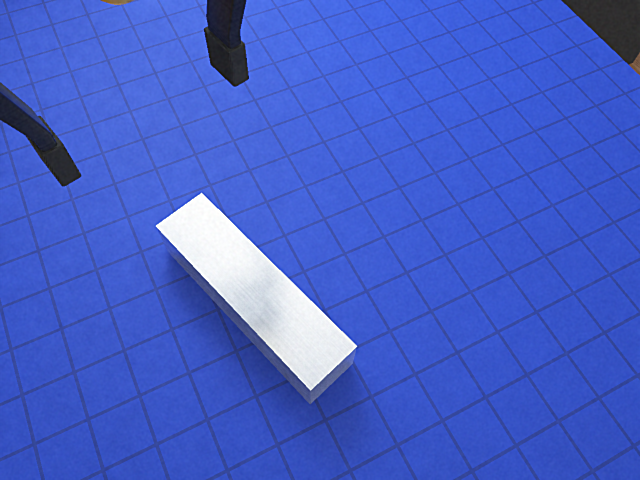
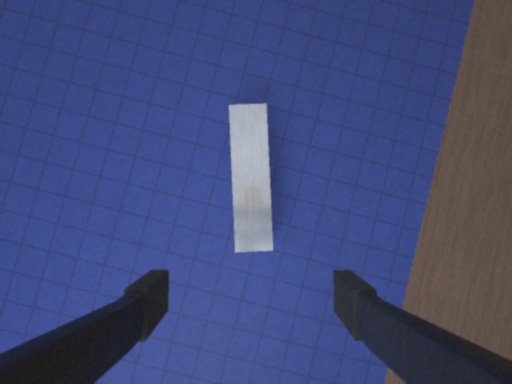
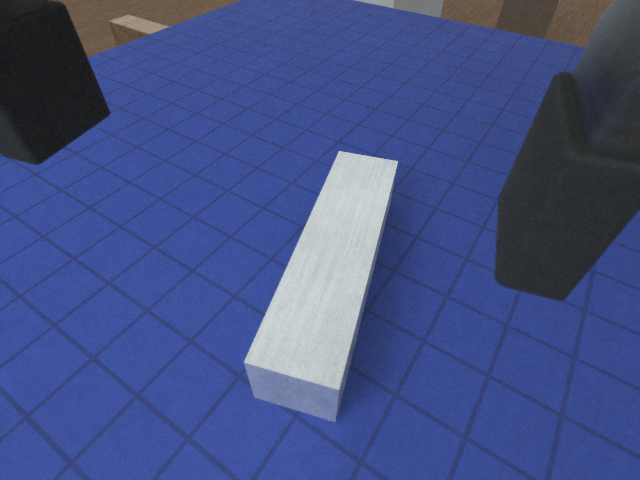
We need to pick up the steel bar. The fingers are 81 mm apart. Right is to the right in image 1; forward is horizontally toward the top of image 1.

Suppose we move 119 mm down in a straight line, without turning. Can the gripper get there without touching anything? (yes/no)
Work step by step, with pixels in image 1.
Path of the gripper's tip: (150, 116) to (194, 241)
Height above the table: 110 mm to -10 mm
After 110 mm, a finger hits the table at (144, 282).
Answer: no
